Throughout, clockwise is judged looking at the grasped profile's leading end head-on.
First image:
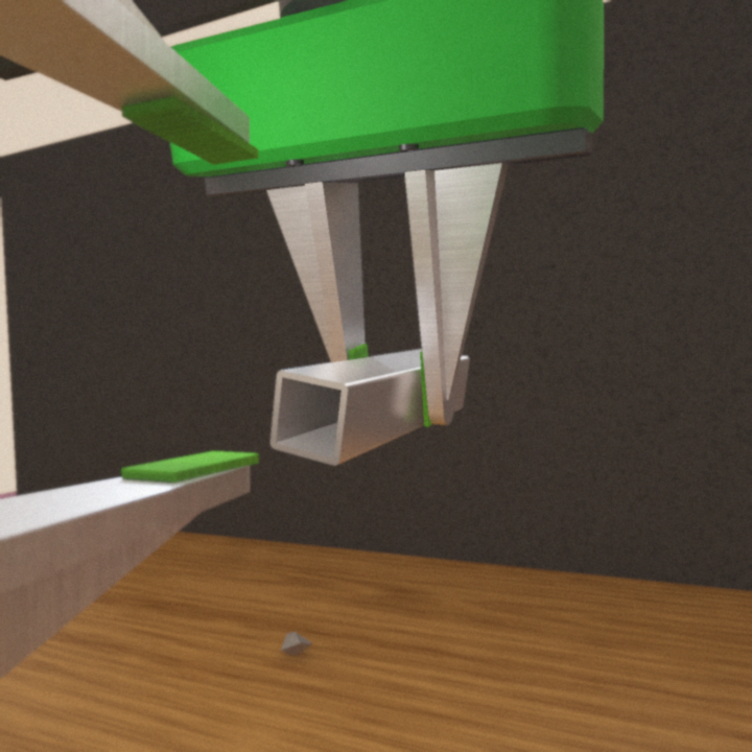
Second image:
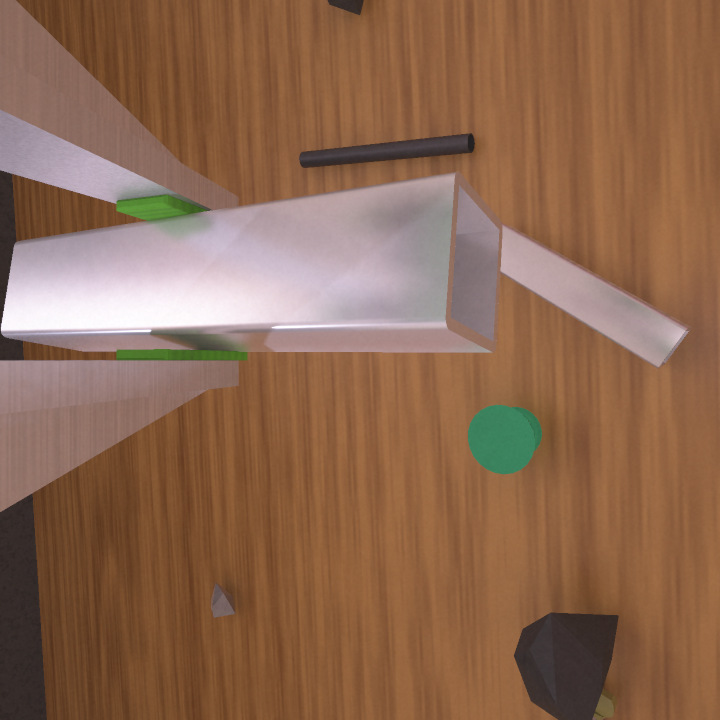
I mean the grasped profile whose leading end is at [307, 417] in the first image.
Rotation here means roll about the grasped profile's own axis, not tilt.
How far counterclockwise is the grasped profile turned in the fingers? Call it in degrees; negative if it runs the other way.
-8.4

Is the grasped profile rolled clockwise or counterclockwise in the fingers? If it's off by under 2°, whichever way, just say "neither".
clockwise
